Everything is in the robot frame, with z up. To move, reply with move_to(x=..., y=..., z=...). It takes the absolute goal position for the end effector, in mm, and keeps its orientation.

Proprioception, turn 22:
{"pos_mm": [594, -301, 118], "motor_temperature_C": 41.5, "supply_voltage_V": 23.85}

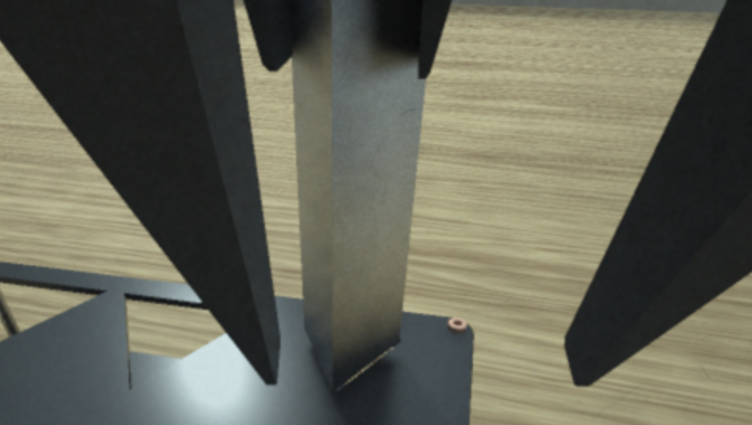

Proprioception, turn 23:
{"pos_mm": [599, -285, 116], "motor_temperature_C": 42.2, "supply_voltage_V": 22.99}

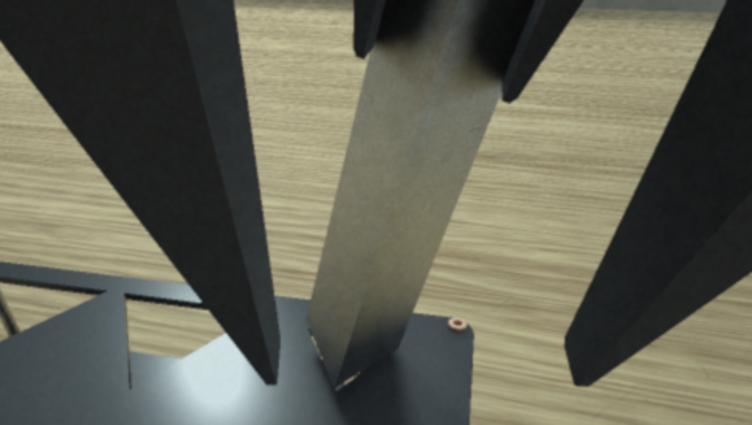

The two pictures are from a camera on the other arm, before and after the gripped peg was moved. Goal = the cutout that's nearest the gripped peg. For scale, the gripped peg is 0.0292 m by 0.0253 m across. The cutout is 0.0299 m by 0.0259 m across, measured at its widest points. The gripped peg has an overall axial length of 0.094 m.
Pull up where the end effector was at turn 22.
[594, -301, 118]
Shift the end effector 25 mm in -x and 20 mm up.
move_to(x=574, y=-285, z=136)
